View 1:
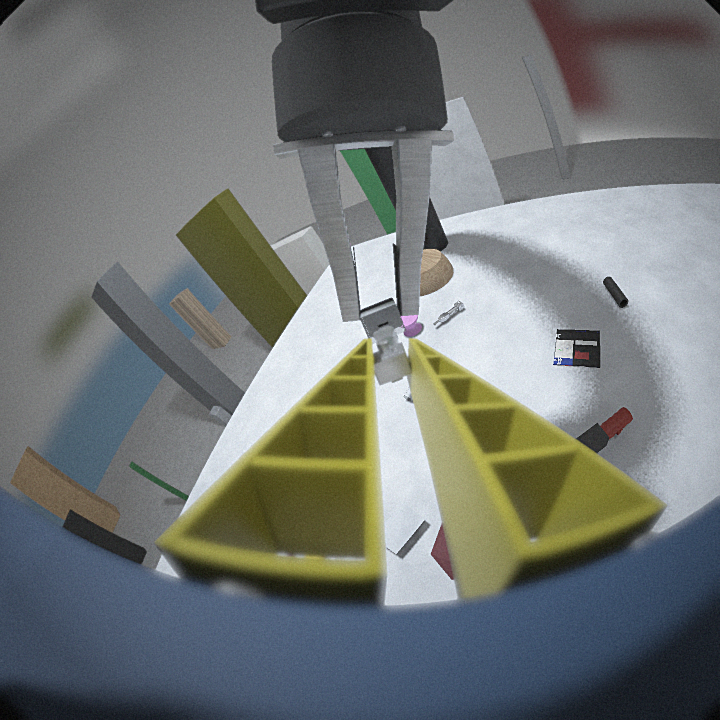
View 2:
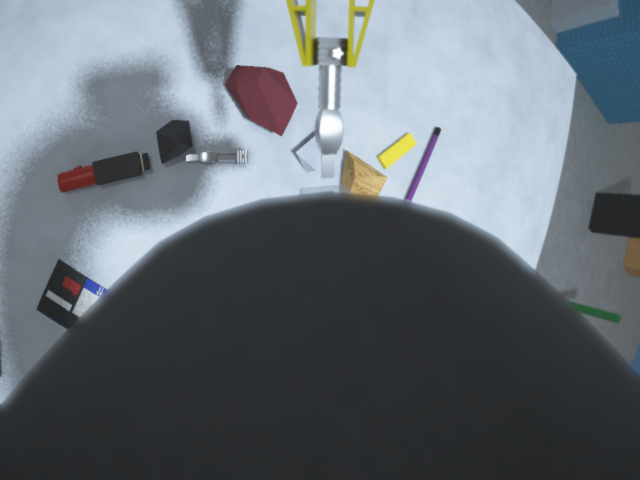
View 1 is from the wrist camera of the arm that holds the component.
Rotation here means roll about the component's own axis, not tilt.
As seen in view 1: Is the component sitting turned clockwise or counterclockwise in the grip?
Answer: counterclockwise
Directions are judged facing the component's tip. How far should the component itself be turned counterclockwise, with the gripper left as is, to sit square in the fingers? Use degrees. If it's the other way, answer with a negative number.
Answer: 22
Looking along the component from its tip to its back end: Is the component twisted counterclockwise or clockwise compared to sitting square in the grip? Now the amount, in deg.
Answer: clockwise, 22 deg
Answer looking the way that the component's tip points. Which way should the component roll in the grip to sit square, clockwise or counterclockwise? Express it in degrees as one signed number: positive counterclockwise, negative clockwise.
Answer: -22
